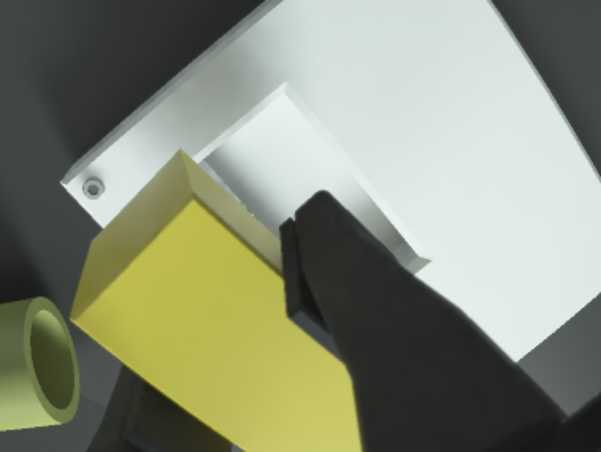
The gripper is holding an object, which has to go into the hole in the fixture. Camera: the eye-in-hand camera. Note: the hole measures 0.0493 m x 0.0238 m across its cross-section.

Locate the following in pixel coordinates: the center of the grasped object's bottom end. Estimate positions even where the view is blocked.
[233, 281]
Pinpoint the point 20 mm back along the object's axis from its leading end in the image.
[250, 327]
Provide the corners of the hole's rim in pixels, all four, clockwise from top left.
[194, 168], [285, 94], [421, 260], [338, 322]
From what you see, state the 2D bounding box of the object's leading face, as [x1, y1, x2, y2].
[97, 152, 358, 390]
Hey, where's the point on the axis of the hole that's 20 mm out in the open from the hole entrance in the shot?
[329, 258]
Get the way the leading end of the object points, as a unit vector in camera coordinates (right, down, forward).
[-0.16, -0.11, 0.98]
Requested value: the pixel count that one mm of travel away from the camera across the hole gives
4.3
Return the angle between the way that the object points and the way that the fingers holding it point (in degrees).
14
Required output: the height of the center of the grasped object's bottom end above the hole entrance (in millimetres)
19.1
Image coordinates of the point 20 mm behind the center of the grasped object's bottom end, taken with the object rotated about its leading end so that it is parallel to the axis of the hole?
[236, 340]
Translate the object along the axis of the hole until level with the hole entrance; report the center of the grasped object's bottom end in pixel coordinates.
[231, 239]
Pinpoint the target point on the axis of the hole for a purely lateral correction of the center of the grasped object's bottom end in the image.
[328, 256]
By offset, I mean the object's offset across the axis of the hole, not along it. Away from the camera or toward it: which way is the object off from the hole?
away
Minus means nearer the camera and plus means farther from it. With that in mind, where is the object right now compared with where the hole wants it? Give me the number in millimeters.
+1.2 mm
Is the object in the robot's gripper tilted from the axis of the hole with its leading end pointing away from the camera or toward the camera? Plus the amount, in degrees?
5 degrees away
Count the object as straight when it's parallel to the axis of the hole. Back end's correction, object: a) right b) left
b
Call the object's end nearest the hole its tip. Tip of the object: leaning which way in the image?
Left
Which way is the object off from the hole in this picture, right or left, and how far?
Left, 18.1 mm
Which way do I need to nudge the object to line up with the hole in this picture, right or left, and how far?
Right, 18.1 mm
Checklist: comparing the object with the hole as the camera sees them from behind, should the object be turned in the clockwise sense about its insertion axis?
Yes
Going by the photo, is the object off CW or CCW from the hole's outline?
It's off 5° CCW.
